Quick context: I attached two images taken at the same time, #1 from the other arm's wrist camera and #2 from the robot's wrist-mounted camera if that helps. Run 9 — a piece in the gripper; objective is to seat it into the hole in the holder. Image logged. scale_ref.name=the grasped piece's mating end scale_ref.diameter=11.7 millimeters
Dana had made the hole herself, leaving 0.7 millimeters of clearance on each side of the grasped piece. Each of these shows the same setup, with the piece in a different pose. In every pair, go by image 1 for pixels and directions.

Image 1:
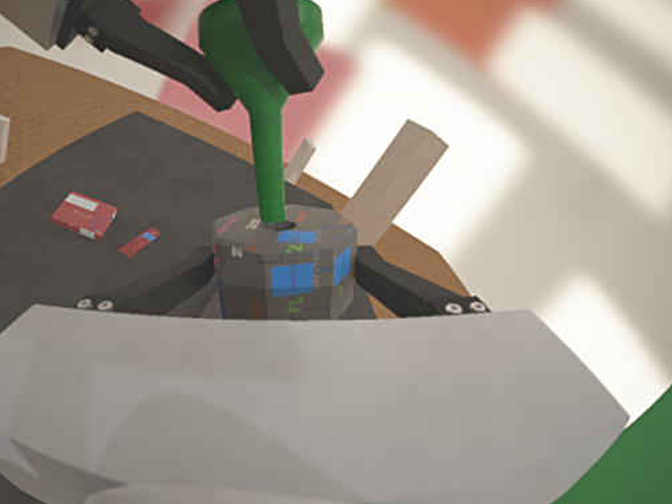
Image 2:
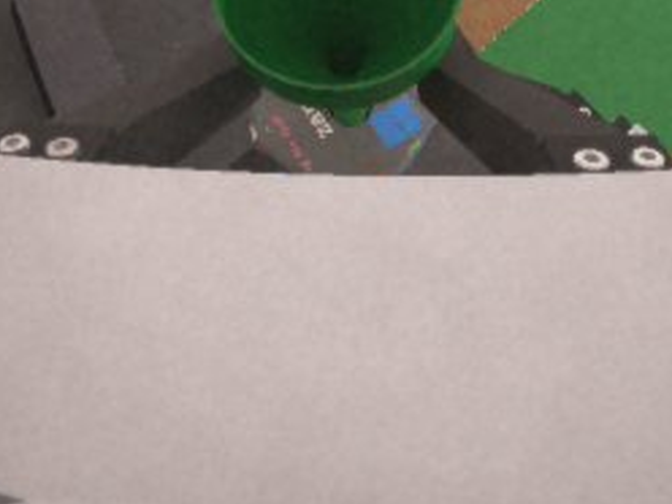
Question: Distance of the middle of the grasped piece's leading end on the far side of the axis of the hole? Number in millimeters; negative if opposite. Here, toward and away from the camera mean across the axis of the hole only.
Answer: -2.1

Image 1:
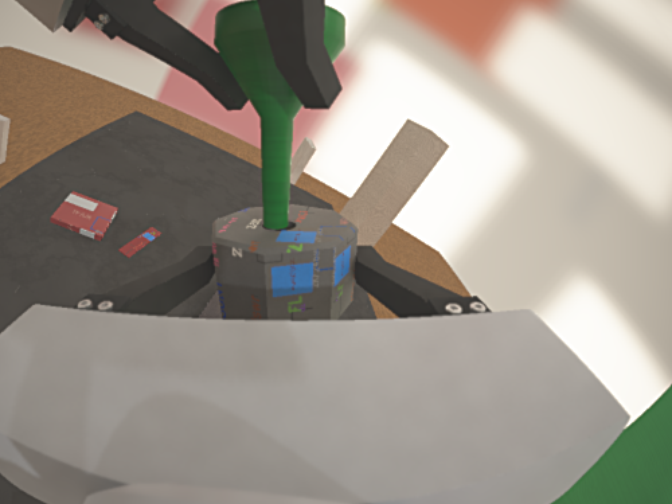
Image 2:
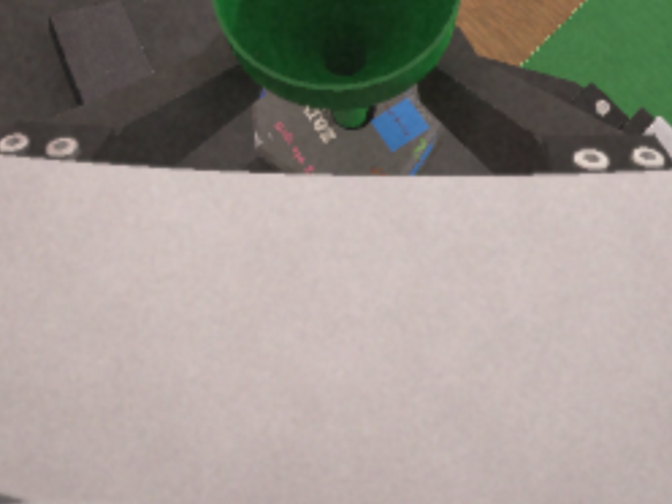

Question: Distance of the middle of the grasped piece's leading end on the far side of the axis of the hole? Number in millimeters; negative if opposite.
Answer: -0.2

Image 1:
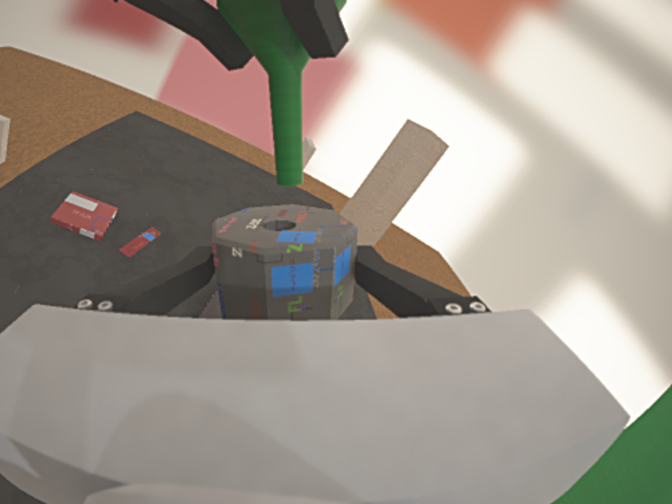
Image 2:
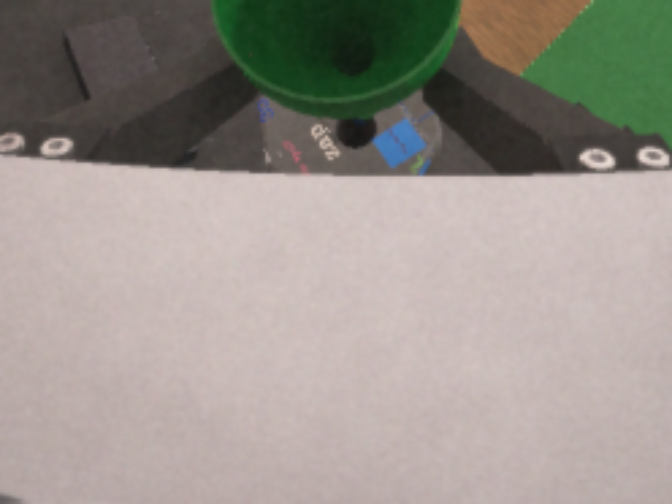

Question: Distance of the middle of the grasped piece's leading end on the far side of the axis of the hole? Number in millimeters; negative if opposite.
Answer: -1.0

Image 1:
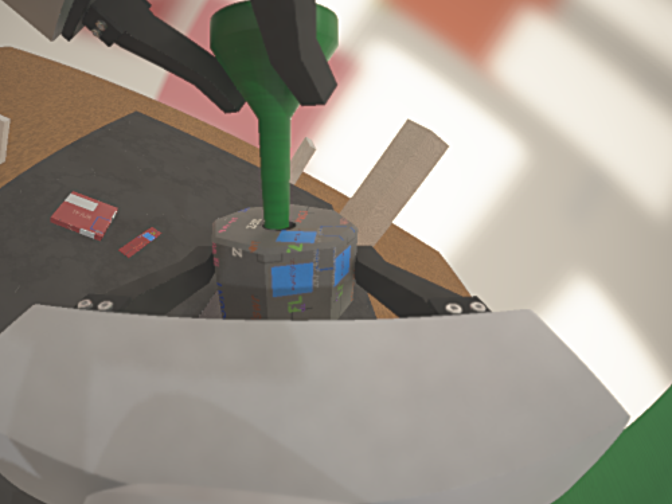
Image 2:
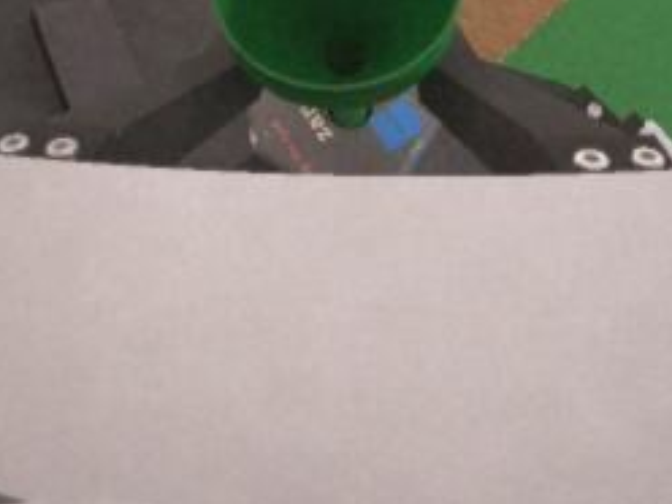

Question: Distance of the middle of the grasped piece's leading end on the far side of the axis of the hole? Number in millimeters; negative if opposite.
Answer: -1.1

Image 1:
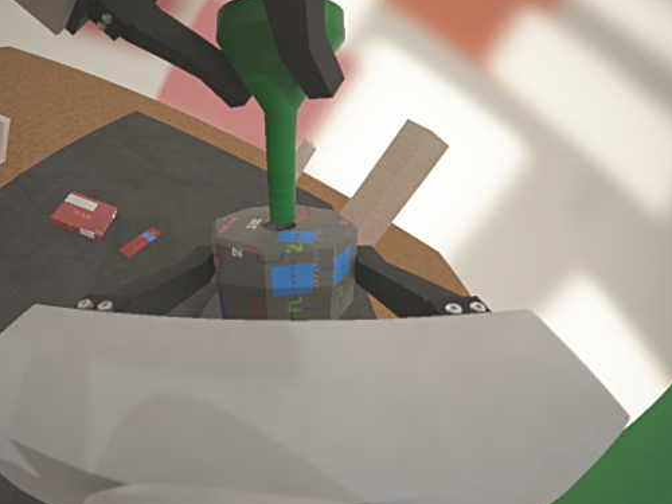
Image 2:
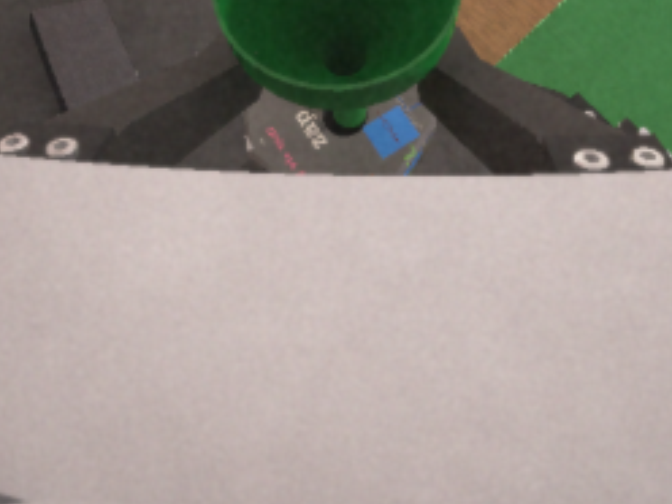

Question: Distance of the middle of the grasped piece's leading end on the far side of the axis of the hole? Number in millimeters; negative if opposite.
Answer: -1.1

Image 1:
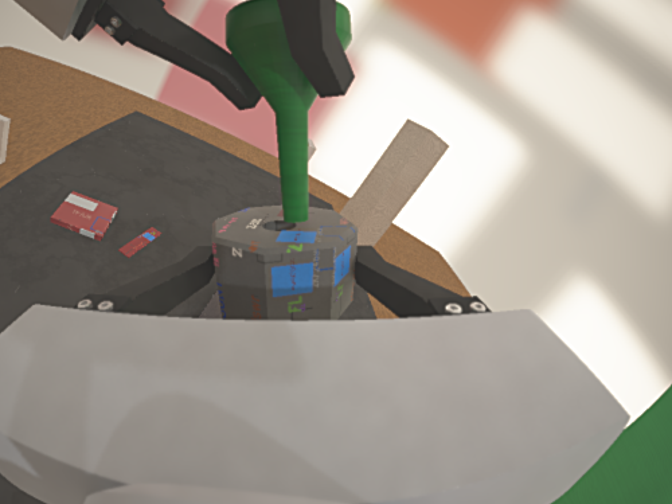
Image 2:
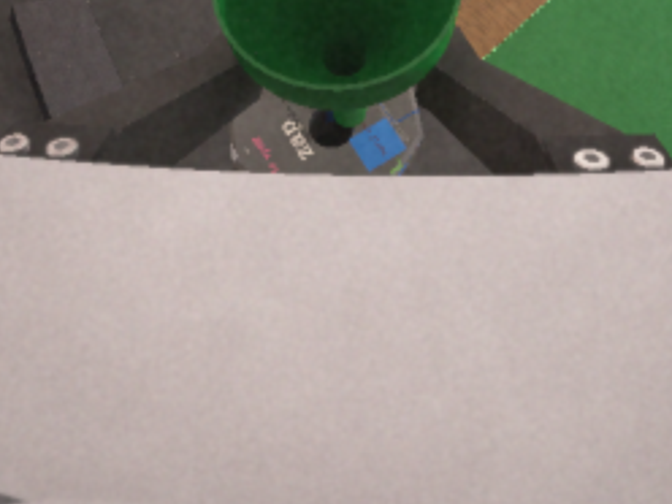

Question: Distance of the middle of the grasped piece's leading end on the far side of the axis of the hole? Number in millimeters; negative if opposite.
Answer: -0.9
